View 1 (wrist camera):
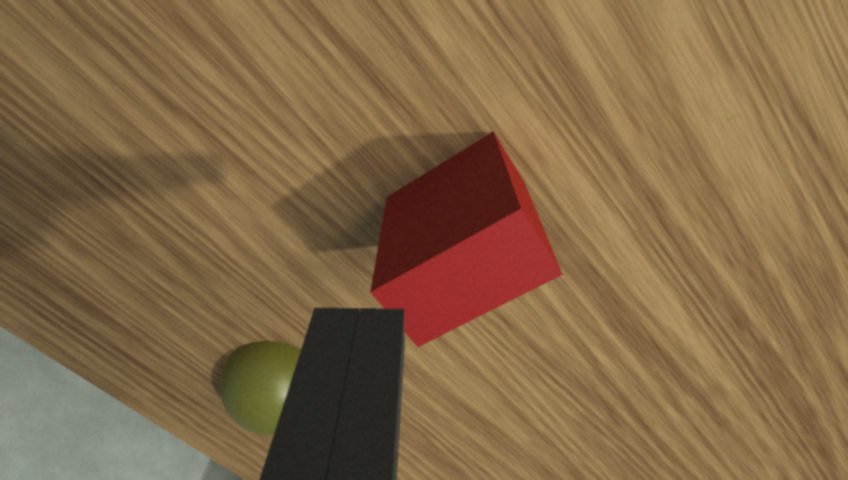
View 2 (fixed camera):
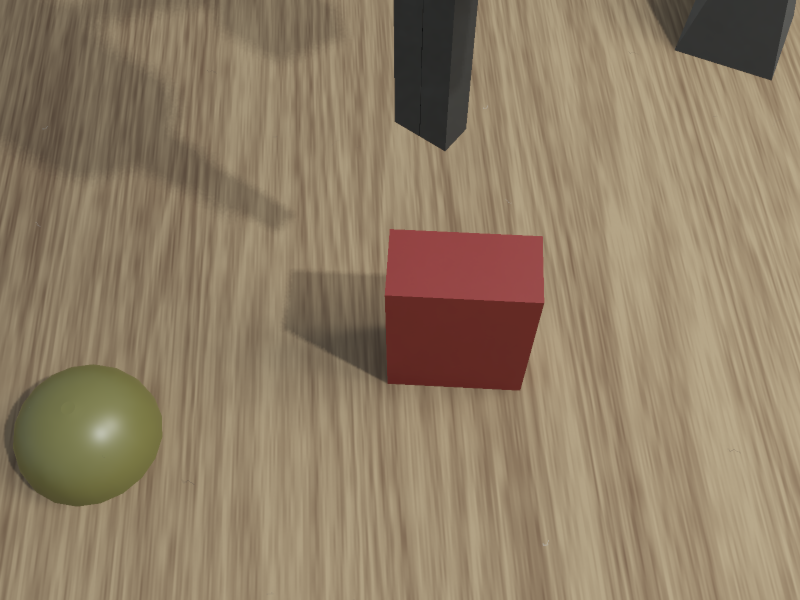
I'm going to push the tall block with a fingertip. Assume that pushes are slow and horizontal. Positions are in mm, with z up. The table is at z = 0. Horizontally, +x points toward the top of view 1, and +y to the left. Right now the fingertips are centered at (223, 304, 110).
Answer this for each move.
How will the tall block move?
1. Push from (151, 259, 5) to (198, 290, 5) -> It slides, and turns clockwise by about 30° (seen from above).
